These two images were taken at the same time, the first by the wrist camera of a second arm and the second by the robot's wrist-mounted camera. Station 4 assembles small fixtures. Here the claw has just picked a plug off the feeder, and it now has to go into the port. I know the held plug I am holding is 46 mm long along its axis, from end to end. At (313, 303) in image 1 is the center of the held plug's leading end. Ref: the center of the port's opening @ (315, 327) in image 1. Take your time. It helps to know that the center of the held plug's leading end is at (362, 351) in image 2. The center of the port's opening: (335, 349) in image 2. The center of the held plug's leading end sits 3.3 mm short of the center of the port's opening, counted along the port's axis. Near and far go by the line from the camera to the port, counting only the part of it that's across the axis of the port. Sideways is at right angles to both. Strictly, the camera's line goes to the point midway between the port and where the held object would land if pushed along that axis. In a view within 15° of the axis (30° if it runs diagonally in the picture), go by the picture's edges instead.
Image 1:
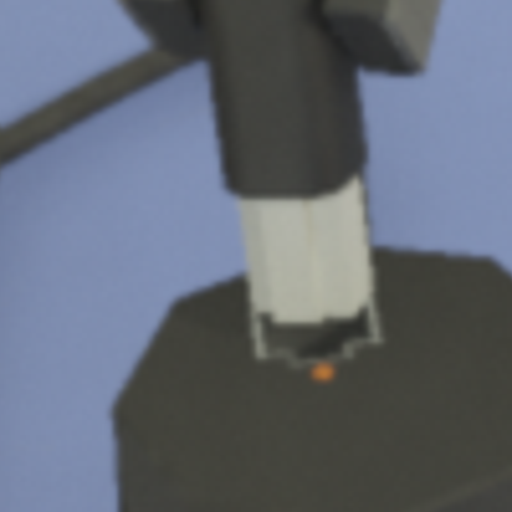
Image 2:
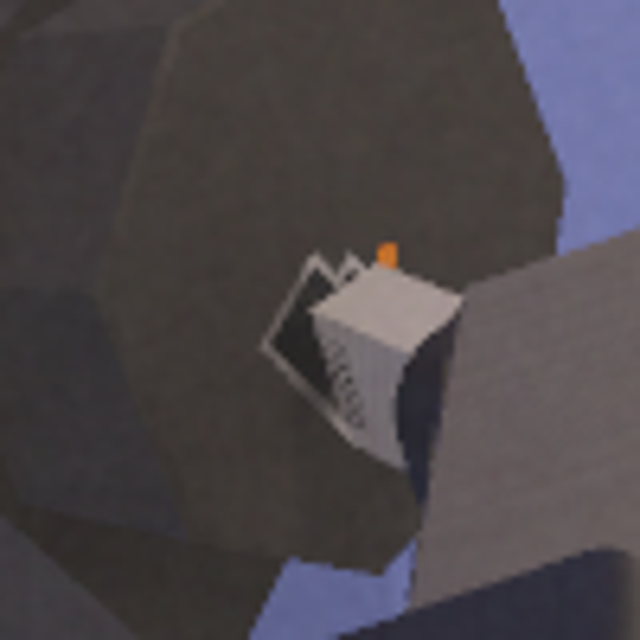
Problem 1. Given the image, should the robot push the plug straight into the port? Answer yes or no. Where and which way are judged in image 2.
No. Swing the plug's rear end 10° up in the image and 5° farther from the camera, pivoting on its leading end. Twist it 23° counterclockwise, as seen from its rear end. Then push it straight in.
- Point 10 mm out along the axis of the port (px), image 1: (307, 252)
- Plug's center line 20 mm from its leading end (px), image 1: (291, 133)
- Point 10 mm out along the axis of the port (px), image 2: (419, 357)
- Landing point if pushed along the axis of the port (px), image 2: (335, 348)
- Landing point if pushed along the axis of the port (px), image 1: (316, 327)
